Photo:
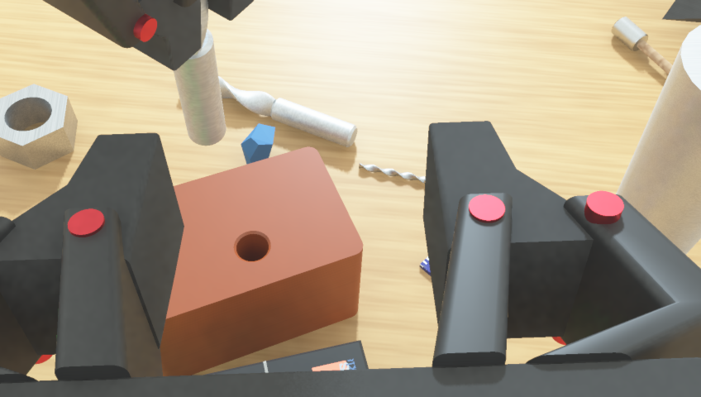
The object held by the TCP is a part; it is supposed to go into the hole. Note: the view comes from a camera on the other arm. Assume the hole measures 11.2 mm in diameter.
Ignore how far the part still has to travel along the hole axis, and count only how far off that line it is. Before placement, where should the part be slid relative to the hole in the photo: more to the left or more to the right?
It should be slid more to the right.

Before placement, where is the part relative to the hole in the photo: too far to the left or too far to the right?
It's too far to the left.

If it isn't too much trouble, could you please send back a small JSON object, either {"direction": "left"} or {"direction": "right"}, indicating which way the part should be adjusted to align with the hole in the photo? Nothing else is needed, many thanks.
{"direction": "right"}

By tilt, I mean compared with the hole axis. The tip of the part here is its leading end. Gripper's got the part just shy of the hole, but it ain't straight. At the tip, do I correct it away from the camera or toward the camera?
Toward

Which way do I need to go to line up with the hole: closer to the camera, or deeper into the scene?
Closer to the camera.

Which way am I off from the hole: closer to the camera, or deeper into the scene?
Deeper into the scene.

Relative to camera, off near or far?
Far
